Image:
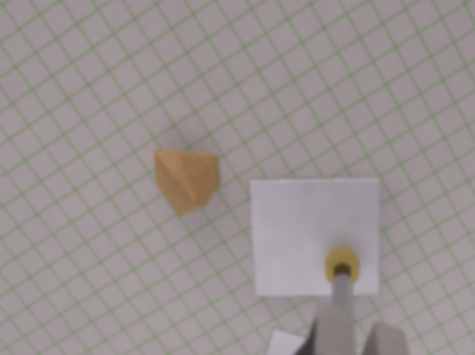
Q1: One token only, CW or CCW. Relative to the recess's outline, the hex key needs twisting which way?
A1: CCW
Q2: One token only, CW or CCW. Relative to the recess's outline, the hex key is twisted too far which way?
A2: CW
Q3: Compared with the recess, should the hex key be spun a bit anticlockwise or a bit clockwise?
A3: anticlockwise
